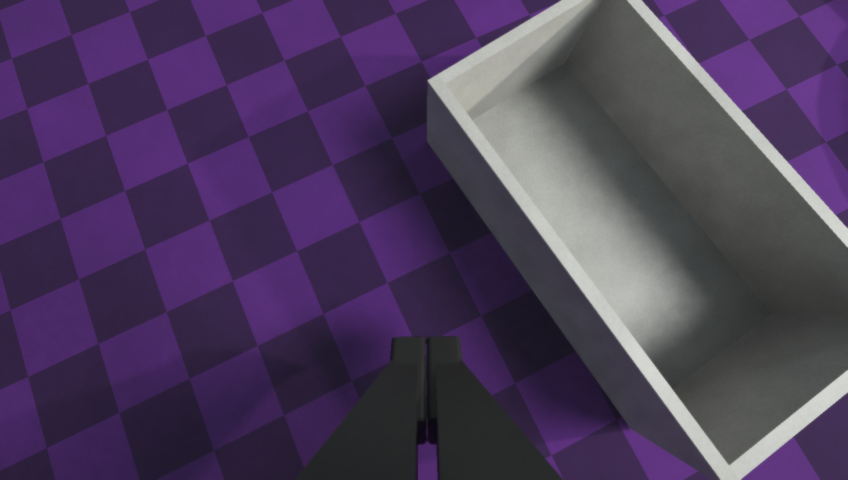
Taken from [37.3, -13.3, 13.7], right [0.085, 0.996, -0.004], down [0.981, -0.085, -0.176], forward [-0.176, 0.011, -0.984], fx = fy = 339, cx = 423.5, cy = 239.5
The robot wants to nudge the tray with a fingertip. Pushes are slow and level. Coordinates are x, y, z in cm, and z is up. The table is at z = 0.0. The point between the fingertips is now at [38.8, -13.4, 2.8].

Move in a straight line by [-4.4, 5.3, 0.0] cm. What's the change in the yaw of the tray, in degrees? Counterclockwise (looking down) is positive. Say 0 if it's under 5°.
-8

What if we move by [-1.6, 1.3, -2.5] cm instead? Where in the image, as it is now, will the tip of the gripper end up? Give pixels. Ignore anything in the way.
[454, 294]

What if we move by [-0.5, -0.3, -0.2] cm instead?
[416, 333]
